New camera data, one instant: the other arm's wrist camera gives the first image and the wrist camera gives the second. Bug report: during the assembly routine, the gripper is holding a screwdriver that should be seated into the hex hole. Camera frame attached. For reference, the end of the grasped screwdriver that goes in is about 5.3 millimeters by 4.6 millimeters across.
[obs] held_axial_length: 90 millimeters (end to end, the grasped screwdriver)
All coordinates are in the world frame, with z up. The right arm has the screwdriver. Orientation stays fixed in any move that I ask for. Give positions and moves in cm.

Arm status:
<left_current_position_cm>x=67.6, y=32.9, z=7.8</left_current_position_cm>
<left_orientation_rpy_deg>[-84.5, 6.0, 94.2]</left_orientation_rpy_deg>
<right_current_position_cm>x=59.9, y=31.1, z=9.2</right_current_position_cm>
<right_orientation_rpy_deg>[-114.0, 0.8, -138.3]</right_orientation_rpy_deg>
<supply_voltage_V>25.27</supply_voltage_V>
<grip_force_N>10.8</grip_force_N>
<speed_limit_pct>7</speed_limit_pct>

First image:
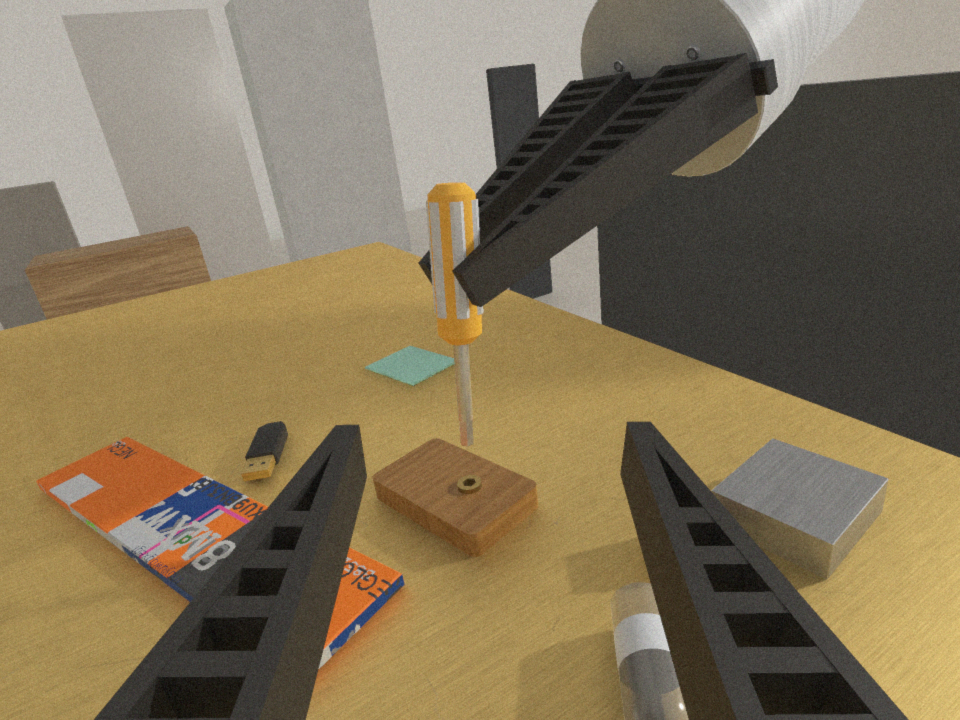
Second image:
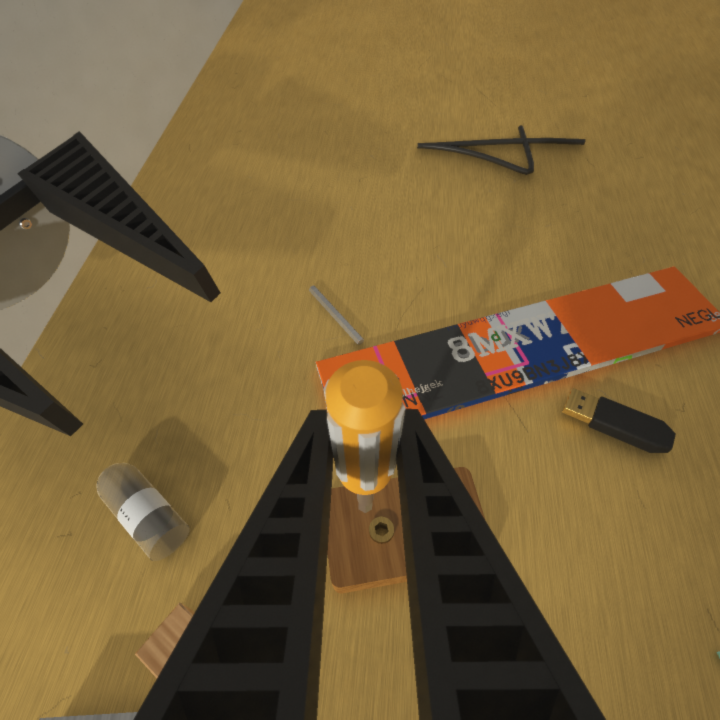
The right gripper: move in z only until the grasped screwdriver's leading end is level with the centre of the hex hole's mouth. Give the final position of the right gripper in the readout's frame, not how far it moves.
x=59.9, y=31.1, z=7.1
